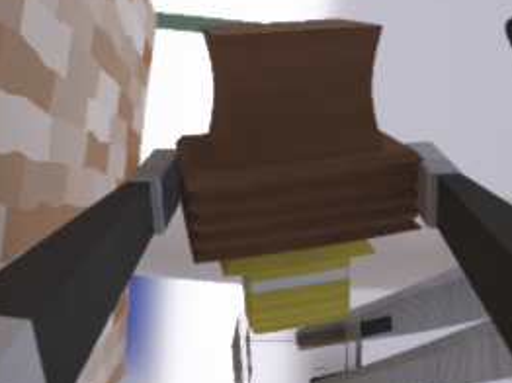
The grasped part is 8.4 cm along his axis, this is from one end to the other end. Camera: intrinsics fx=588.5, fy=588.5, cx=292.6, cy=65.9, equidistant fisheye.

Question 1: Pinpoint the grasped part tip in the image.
(297, 317)
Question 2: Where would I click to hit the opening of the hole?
(296, 327)
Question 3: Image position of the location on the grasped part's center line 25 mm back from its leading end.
(293, 241)
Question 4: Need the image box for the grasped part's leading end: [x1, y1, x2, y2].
[247, 300, 348, 335]
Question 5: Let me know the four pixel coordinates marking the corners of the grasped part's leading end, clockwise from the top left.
(247, 315), (336, 300), (348, 318), (254, 335)
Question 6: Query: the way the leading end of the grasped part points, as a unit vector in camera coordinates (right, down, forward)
[0.04, 0.99, 0.14]
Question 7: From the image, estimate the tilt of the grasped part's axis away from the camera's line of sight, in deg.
57
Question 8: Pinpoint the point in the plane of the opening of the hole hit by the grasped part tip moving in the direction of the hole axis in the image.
(297, 335)
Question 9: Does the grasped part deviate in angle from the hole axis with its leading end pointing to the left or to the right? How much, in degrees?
1 degree right
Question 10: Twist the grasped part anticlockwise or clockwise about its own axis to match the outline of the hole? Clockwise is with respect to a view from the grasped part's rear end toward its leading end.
clockwise
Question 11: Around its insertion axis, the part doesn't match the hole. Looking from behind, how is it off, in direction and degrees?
Counter-clockwise by 16°
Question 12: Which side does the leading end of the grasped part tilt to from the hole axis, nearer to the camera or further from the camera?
further
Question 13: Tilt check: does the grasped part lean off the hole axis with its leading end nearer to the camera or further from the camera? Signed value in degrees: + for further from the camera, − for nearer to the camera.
2
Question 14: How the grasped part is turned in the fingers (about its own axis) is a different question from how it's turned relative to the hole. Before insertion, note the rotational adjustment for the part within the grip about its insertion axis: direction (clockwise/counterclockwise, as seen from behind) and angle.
Clockwise, 14°
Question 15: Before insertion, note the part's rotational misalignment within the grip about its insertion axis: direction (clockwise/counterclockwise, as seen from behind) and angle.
Counterclockwise, 14°
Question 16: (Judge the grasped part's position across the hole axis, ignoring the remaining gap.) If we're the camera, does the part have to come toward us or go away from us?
away from us
